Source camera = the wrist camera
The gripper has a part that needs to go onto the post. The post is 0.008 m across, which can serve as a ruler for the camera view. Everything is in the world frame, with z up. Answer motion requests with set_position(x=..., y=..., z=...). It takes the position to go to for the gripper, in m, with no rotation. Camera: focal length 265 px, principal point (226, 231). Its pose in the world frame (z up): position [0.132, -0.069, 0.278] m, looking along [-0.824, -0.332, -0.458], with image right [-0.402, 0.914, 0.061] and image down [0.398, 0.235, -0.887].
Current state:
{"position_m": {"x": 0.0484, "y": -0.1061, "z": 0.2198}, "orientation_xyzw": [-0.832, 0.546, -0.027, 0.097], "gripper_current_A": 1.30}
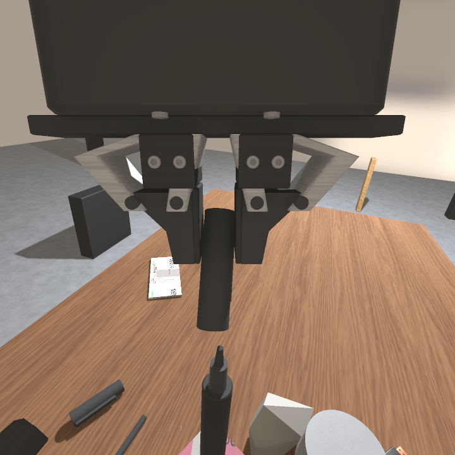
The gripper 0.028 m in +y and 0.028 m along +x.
set_position(x=0.0764, y=-0.0781, z=0.2198)
